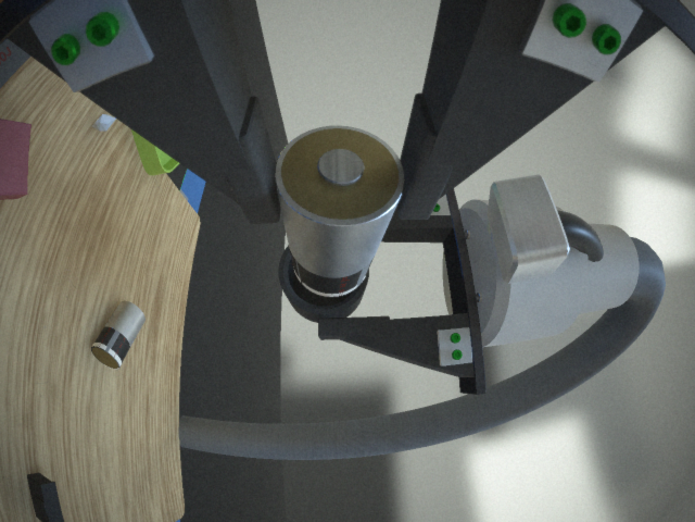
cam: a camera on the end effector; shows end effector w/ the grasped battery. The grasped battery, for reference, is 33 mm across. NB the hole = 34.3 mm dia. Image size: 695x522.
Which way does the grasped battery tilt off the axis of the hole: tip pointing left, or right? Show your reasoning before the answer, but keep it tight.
Tip at (331, 260)
50 mm back along its center line: (337, 193)
If it were straight, that would be at (329, 193)
The difference has a component of 8.3 px right
At about 3.57 px/mm, that's 8.3 / 3.57 = 2.3 mm
Its back end leans asin(2.3 / 50) = 3° that way, so its tip points left
Answer: Left

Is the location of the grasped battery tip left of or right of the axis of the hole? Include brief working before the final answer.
Tip at (331, 260), hole at (323, 269)
Gap along the axis ≈ 11.2 mm
Pushed straight in, it lands at (331, 268)
Its miss has a component of 7.6 px right
Scale that way ≈ 2.14 px/mm
Offset = 7.6 / 2.14 = 3.6 mm
Answer: Right

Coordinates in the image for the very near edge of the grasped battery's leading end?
(333, 296)

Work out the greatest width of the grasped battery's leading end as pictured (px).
76 px

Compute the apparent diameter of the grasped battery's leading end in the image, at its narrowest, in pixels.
70 px

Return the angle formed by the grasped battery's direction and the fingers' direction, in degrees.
4°

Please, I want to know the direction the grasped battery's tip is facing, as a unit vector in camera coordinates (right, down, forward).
[-0.09, 0.37, 0.92]

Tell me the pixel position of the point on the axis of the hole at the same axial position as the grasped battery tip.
(322, 260)
